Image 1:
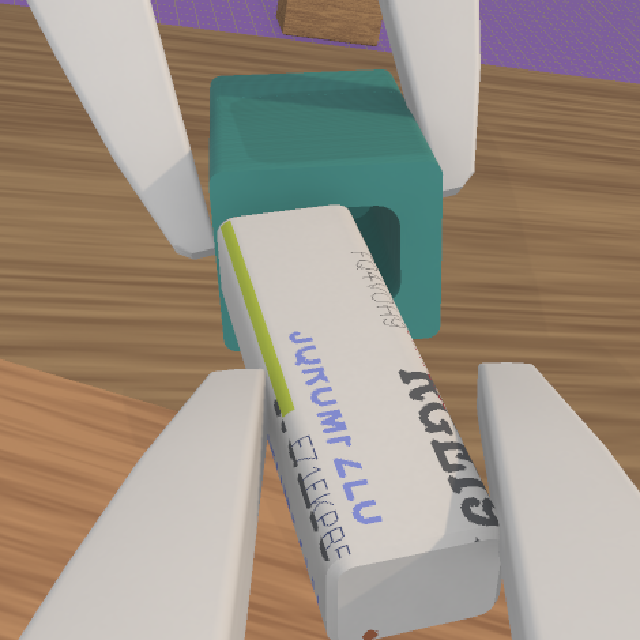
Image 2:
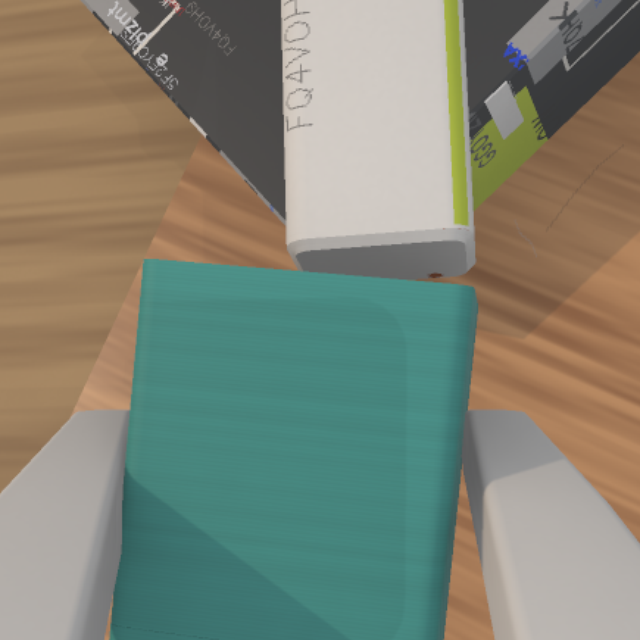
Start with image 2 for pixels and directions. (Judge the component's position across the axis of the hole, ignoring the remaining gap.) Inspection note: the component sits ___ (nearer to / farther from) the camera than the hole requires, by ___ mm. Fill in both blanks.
Nearer to, 3.6 mm
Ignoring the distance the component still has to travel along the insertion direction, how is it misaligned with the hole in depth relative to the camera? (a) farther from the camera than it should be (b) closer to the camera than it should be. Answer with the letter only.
b
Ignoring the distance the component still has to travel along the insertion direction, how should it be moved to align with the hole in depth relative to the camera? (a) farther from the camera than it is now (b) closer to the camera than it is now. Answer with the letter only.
a
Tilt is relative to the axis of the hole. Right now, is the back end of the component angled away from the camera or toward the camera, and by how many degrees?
Away from the camera, 12 degrees
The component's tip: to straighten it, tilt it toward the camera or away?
Away, by 12°.
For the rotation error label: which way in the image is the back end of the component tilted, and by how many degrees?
Left, 7°
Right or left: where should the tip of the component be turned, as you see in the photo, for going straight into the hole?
left
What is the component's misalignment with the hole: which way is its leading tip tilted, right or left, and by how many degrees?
Right, 7 degrees
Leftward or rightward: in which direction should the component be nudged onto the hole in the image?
Leftward
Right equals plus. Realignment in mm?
-5.9 mm
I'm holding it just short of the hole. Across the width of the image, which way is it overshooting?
To the right.
